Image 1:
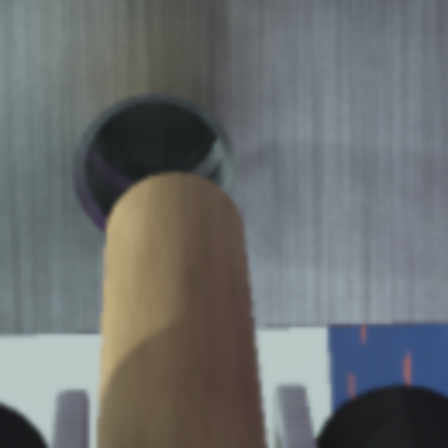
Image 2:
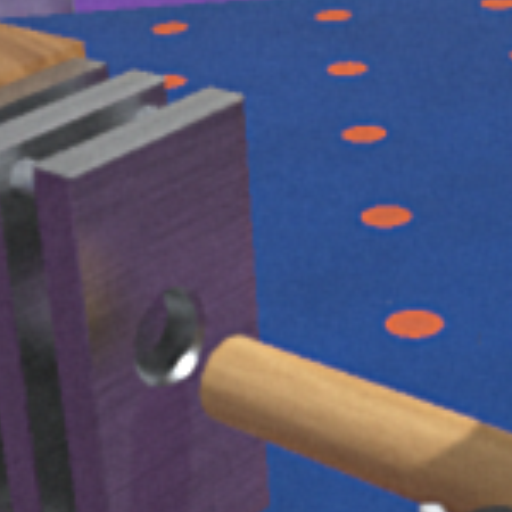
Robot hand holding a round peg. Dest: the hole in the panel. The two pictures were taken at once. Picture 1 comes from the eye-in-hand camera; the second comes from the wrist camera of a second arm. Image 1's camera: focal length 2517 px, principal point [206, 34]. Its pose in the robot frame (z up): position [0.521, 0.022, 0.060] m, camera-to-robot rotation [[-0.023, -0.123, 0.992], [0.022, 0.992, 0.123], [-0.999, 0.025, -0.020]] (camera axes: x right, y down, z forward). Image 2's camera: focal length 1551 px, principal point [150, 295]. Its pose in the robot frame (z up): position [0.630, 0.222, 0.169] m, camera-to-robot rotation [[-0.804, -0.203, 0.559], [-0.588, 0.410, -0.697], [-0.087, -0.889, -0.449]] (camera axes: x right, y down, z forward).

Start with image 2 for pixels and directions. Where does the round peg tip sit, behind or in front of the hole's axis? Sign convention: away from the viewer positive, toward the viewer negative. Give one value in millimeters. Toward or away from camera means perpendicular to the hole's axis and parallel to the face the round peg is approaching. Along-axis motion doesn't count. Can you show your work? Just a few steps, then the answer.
Image 2: tip at [229, 378], hole at [170, 336]
Image 1: tip at [175, 239], hole at [155, 172]
Let g be the gap along the axis, d the offset away from image 2's camera, and s the offset downward in image 2
s ≈ 2.6 mm
In image 2 it looks 9.9 mm out along the axis: 0.77 g + 0.63 d = 9.9
In image 1 it looks 6.0 mm out along the axis: 0.31 g - 0.75 d + 0.58 s = 6.0
Solving: g = 13.3 mm, d = -0.5 mm
So: -0.5

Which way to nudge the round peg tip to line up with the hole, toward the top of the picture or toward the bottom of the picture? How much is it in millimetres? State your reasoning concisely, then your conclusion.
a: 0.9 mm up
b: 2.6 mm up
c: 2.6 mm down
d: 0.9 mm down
Tip at [229, 378], hole at [170, 336]
Gap along the axis ≈ 13.2 mm
Pushed straight in, it lands at [162, 352]
Its miss has a component of 17.5 px toward the bottom of the picture
Scale that way ≈ 6.81 px/mm
Offset = 17.5 / 6.81 = 2.6 mm
So: b

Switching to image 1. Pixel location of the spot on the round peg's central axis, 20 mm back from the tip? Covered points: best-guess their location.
[178, 321]

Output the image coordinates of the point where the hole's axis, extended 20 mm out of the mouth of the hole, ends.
[156, 244]

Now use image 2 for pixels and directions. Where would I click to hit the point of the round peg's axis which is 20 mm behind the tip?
[342, 421]

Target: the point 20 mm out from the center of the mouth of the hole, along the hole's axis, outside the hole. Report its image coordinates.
[275, 376]

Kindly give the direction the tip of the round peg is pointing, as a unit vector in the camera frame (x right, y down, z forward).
[-0.72, -0.25, 0.65]

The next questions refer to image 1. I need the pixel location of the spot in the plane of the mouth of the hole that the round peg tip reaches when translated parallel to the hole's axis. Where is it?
[173, 191]

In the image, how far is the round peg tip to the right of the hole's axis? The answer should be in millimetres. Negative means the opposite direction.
1.7
